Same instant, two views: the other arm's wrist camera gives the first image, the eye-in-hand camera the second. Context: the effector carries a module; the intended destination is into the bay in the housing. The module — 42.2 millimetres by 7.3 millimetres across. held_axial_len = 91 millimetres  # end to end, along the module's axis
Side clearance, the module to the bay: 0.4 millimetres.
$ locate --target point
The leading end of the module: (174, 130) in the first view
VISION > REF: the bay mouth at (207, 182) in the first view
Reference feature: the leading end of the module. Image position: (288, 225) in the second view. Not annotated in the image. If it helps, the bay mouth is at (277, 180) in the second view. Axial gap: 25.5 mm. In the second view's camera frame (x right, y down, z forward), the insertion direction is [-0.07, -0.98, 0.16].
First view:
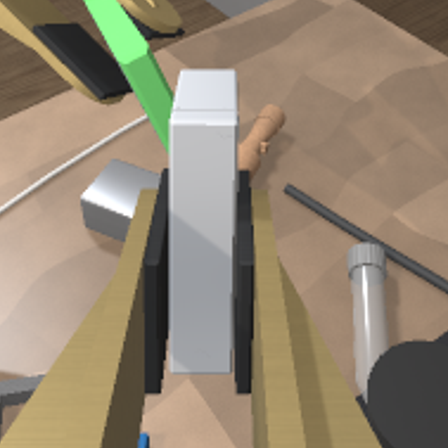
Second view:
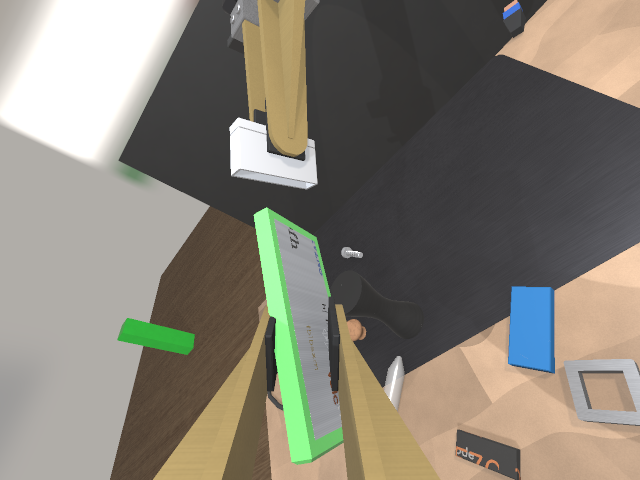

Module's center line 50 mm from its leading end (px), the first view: (130, 58)
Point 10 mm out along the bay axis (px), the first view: (208, 160)
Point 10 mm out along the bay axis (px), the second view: (278, 198)
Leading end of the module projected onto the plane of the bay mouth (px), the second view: (285, 174)
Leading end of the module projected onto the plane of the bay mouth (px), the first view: (164, 181)

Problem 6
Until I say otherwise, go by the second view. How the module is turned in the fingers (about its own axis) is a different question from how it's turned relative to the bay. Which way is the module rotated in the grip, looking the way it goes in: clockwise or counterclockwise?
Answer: counterclockwise

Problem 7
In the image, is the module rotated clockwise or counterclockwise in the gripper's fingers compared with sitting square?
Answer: counterclockwise

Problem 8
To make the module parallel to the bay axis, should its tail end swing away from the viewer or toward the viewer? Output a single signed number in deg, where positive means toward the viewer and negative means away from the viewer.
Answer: -17.8

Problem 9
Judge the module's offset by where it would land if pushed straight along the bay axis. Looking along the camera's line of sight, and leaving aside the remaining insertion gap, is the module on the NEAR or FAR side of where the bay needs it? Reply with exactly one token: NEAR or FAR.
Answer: NEAR

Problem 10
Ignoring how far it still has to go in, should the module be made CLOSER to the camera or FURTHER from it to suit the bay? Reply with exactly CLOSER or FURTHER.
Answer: FURTHER

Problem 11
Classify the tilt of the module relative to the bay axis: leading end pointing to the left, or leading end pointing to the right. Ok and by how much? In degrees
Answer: Left, 7.1°

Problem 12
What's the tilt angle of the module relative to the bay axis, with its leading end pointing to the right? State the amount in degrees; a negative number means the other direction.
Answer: -7.1

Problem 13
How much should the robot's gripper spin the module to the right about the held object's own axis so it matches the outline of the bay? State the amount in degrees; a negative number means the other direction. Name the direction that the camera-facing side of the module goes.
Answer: -25.1

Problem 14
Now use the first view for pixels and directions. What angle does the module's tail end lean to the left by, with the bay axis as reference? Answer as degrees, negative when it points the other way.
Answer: 19.1

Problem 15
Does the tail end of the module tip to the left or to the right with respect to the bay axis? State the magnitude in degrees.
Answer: Left, 19.1°
